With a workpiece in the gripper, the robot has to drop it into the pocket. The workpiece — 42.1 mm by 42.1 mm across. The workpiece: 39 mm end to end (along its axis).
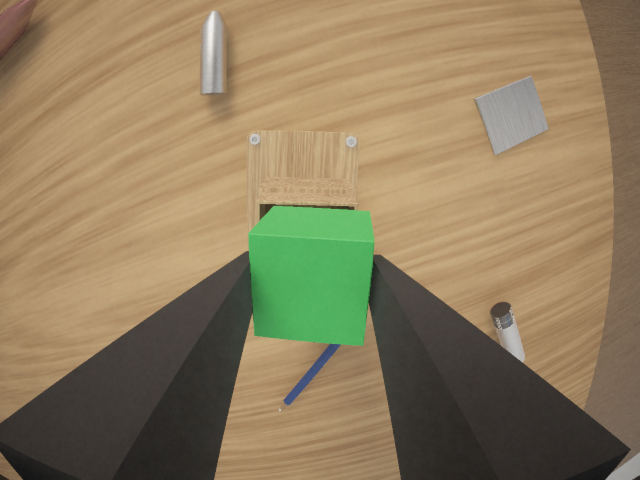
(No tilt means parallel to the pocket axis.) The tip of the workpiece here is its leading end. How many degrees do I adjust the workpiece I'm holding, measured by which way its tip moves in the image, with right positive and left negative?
-8°
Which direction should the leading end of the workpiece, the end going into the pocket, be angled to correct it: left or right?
left
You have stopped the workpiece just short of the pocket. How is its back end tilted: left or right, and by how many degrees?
Left, 8°
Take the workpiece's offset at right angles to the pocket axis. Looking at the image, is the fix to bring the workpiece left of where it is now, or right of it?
The fix is to bring it left.
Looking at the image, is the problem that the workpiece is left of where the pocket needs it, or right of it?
It's right of it.
